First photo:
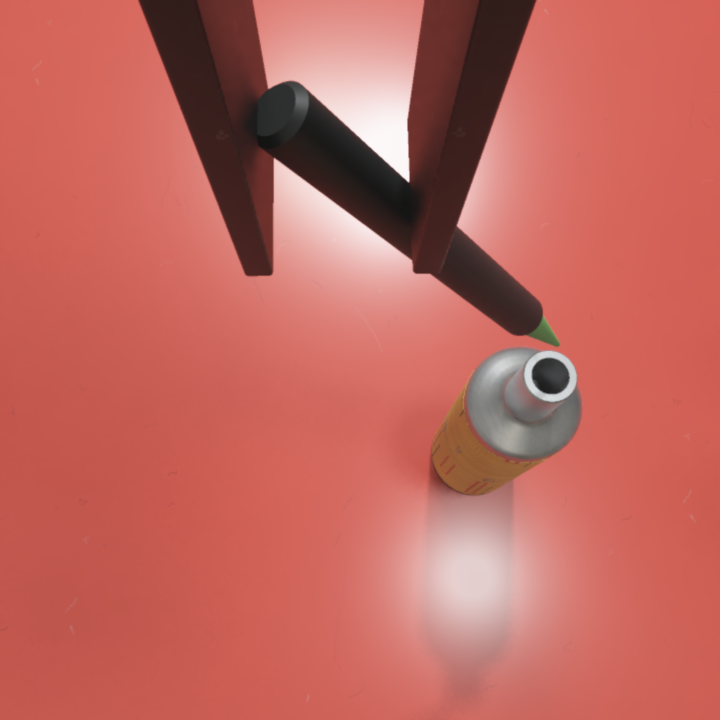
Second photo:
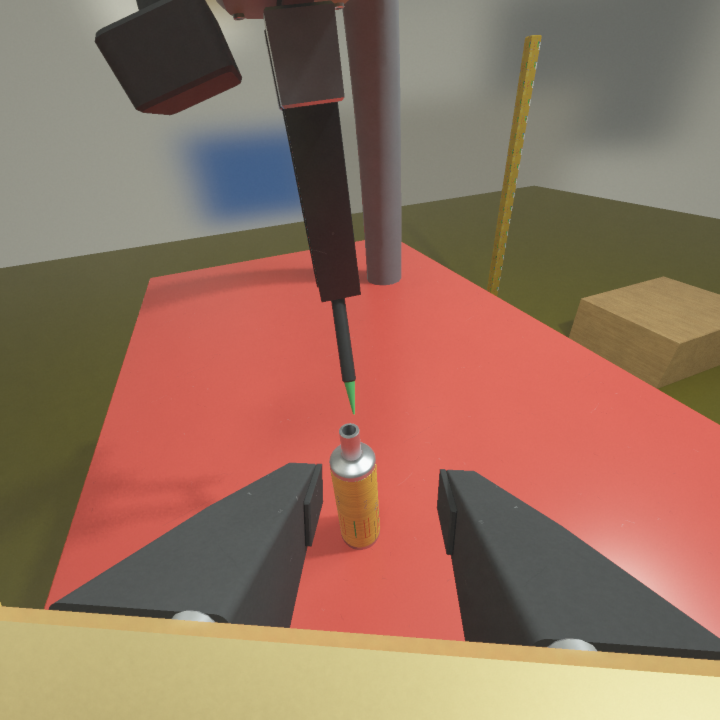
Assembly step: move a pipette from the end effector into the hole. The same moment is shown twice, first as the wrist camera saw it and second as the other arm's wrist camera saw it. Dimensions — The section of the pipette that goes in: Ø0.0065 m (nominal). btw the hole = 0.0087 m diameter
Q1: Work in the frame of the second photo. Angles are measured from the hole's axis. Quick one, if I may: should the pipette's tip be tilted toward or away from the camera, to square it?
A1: Away
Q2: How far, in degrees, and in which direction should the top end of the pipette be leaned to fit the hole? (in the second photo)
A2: 2° to the right
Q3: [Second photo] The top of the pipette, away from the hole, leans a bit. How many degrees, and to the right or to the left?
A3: 2° to the left
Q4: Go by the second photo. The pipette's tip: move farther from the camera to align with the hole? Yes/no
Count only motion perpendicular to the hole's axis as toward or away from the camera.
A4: No
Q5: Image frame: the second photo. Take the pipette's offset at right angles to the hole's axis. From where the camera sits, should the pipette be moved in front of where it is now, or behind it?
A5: in front
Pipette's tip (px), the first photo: (557, 344)
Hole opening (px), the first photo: (550, 375)
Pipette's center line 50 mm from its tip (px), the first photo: (455, 260)
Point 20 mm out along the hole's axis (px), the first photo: (576, 350)
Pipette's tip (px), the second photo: (354, 414)
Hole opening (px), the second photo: (349, 430)
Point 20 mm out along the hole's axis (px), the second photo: (346, 405)
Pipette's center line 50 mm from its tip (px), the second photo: (342, 330)
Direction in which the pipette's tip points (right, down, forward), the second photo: [0.14, 0.99, 0.03]
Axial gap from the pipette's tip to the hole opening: 11 mm
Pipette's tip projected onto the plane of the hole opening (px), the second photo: (355, 427)
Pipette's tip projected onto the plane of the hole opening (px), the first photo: (544, 358)
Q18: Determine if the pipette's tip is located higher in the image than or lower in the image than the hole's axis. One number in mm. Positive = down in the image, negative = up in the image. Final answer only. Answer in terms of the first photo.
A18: -4
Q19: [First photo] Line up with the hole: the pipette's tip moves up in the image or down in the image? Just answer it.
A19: Down
